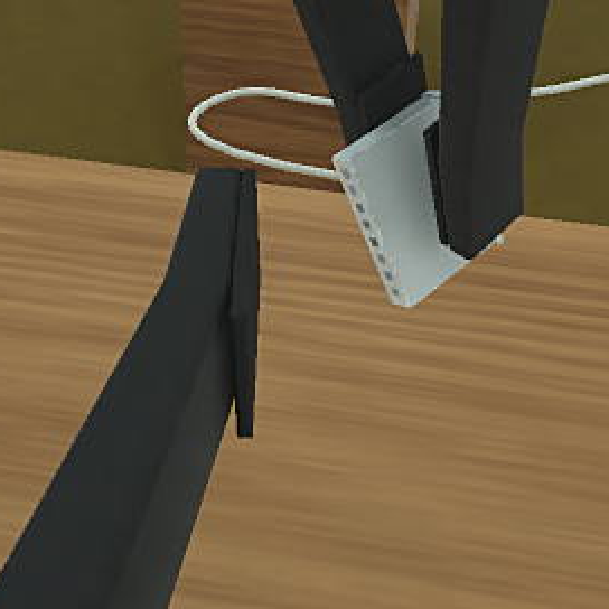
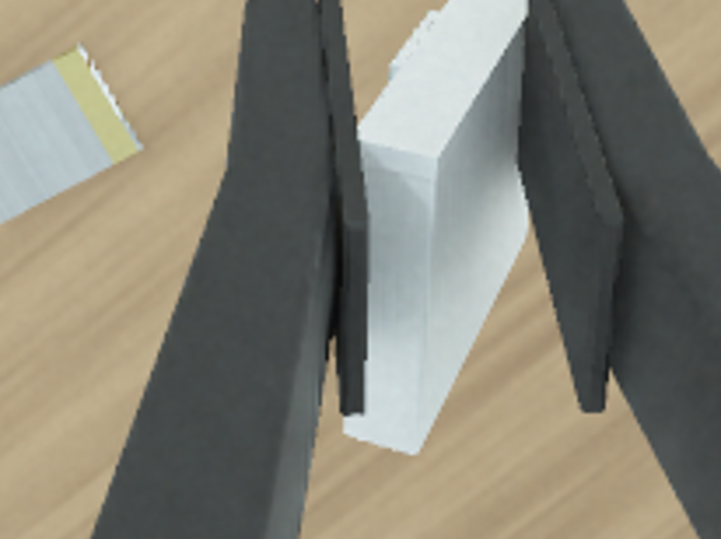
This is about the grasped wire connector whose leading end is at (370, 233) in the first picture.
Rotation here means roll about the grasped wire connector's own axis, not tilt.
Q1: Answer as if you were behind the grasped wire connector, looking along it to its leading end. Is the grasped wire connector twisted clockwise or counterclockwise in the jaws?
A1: clockwise
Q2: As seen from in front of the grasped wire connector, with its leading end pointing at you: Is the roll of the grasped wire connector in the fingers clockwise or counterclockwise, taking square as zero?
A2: counterclockwise
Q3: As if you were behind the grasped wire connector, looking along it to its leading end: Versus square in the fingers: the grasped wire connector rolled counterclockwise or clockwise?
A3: clockwise
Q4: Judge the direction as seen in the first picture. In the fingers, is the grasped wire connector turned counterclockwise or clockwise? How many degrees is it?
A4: counterclockwise, 24 degrees
